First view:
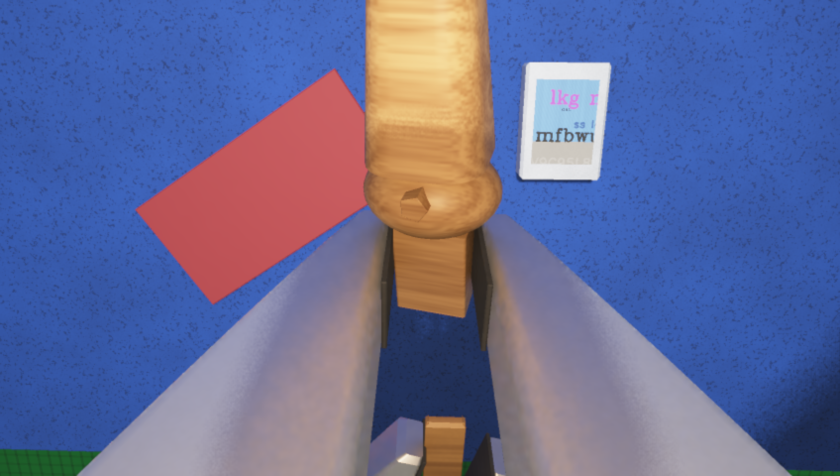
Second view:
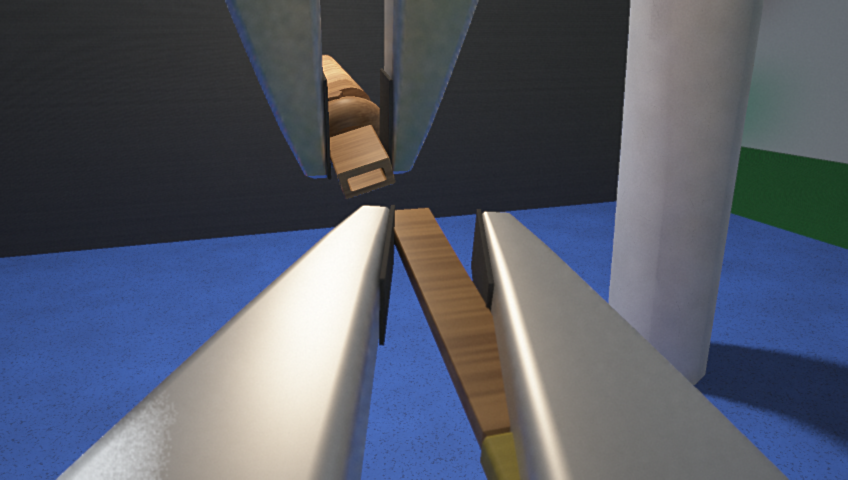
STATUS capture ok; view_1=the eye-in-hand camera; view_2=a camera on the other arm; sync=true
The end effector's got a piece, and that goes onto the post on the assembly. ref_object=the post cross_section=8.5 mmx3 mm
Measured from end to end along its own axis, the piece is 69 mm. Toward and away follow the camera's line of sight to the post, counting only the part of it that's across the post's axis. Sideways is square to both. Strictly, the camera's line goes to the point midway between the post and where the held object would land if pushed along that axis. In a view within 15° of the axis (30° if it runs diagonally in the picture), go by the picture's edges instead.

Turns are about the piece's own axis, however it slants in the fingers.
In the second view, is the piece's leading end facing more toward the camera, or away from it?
toward

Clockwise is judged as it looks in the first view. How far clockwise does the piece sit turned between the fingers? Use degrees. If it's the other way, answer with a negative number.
+15

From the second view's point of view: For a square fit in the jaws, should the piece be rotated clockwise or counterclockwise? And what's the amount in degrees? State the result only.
clockwise, 15°
